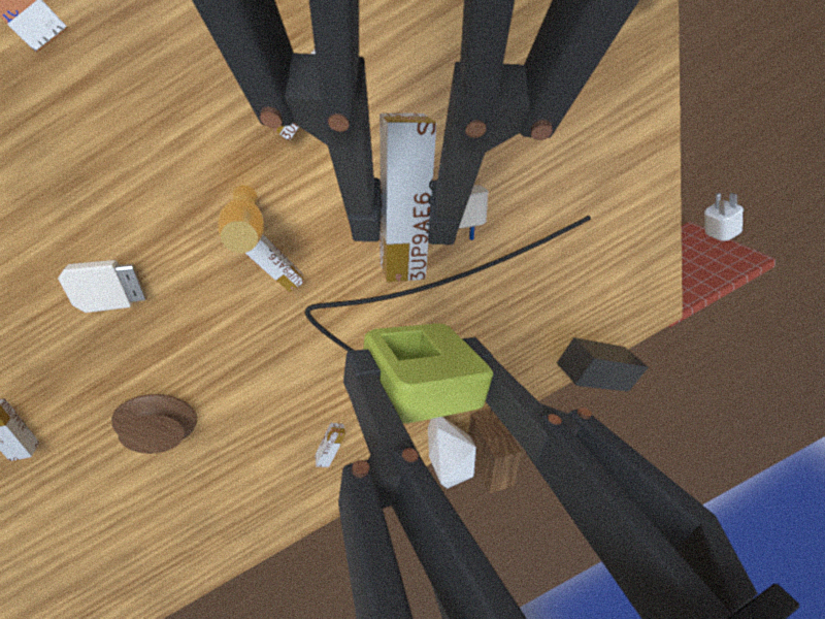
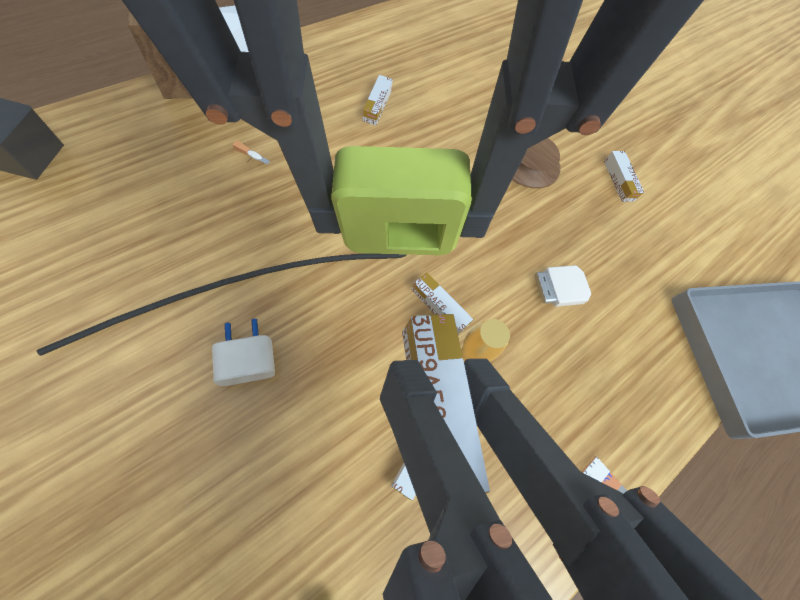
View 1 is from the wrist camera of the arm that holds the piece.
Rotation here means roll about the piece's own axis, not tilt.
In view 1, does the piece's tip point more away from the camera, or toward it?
away
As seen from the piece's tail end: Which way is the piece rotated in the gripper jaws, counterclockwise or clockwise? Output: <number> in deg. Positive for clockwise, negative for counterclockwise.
-13
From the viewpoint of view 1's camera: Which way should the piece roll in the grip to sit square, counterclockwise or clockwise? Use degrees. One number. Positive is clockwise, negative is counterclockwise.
13
